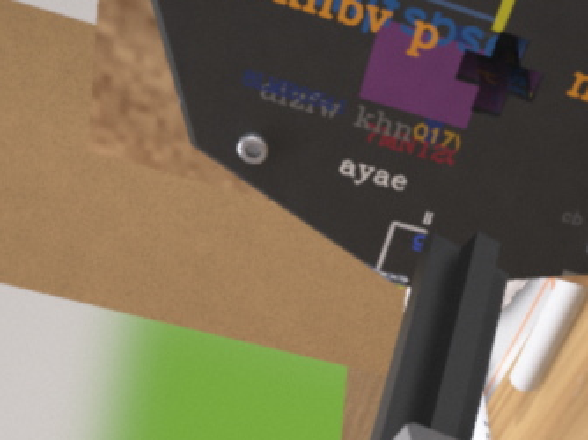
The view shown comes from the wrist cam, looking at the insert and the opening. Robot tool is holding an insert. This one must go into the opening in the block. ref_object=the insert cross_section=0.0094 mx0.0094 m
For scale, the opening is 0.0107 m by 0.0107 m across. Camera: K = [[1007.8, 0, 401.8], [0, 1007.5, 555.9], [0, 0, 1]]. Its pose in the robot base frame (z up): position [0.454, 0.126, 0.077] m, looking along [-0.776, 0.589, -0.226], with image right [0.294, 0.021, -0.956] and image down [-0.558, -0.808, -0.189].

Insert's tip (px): [465, 260]
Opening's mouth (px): [499, 76]
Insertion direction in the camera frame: [0.01, -0.79, 0.61]
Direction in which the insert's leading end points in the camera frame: [0.22, -0.90, 0.38]
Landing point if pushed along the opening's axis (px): [458, 86]
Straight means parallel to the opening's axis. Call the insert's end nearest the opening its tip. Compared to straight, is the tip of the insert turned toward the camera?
Yes
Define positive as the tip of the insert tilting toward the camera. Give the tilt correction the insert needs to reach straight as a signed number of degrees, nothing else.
-13
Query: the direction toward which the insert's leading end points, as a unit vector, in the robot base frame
[0.27, 0.95, -0.12]
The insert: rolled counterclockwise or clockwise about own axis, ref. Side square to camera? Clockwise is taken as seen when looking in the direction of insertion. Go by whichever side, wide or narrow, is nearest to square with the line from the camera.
Clockwise
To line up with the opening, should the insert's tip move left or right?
Right
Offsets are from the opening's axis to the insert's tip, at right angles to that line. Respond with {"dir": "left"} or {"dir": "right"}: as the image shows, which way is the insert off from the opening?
{"dir": "left"}
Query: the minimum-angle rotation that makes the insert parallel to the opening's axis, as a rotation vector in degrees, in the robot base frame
[7, 0, 18]
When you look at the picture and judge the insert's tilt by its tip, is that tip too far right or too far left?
The tip is too far right.
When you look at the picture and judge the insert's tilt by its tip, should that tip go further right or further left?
The tip should go further left.
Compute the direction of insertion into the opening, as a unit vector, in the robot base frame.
[-0.03, 1.00, 0.00]
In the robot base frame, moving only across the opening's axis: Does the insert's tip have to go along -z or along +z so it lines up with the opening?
-z
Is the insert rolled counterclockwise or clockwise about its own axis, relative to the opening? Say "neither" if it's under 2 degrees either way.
Clockwise
